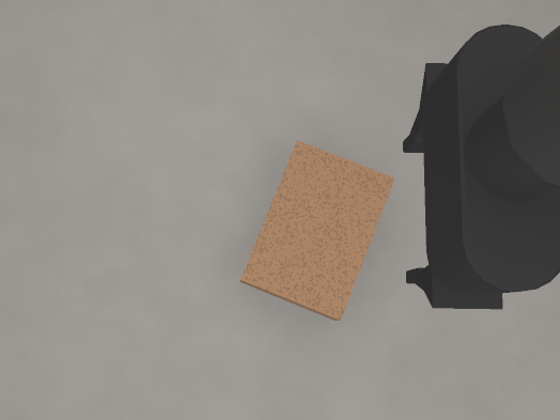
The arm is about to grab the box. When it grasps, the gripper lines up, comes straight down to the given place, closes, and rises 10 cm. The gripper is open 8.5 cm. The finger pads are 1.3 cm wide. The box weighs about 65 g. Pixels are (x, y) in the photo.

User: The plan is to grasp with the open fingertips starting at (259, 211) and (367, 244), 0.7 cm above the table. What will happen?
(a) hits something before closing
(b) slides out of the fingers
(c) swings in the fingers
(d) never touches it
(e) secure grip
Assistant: e
